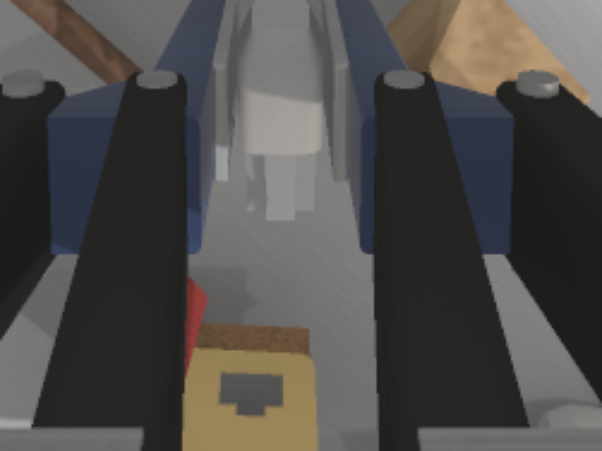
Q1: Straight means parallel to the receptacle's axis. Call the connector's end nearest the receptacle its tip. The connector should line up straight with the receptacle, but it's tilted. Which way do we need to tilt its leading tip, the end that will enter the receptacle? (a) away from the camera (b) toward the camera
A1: b
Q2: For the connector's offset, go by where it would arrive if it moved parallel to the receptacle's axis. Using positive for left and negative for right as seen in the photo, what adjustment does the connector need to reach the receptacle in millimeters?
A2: +2.3 mm
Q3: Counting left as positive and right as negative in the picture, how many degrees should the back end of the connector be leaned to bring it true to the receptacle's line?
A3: -4°
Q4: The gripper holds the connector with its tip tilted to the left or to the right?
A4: The tip is tilted to the right.
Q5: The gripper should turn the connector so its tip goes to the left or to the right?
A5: So the tip goes to the left.
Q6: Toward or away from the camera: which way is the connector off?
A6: Away from the camera
